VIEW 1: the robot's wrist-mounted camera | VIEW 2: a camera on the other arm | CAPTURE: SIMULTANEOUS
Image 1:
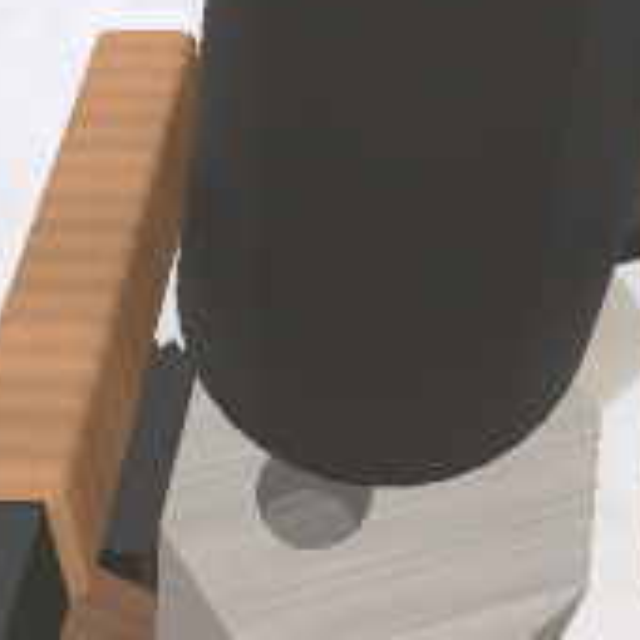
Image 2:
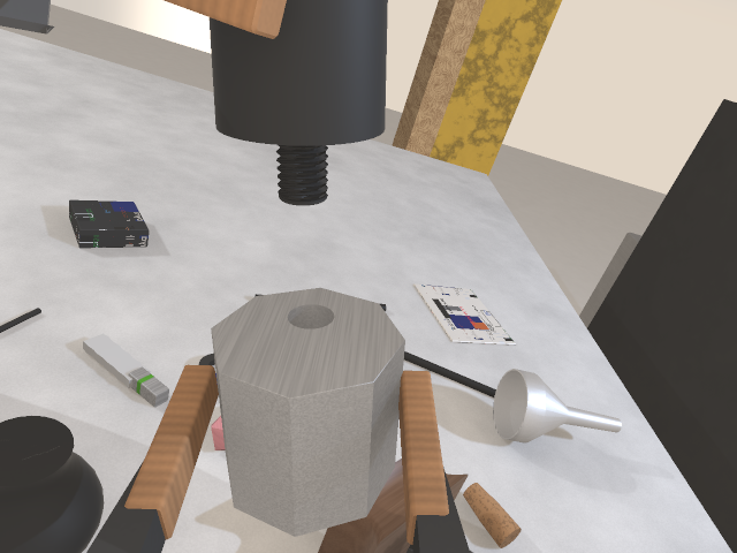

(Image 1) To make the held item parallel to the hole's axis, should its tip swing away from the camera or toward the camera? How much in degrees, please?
0°
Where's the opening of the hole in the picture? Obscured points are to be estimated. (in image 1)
(315, 489)
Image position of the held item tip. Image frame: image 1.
(372, 357)
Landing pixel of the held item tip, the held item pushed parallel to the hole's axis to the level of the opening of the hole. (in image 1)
(341, 493)
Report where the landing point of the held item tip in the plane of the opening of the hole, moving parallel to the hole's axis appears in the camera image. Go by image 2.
(305, 321)
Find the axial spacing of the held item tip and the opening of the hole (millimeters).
29 mm
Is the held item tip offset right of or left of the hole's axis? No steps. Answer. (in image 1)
Right
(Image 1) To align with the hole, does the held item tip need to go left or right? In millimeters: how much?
Left, 2 mm
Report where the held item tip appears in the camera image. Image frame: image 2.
(303, 197)
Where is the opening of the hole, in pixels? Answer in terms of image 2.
(311, 316)
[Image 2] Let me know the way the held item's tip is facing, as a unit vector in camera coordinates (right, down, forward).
[-0.04, 0.89, 0.46]
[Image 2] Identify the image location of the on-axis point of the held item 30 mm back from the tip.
(300, 32)
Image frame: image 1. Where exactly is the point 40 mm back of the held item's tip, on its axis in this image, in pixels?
(432, 87)
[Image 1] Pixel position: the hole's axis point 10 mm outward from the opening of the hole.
(323, 446)
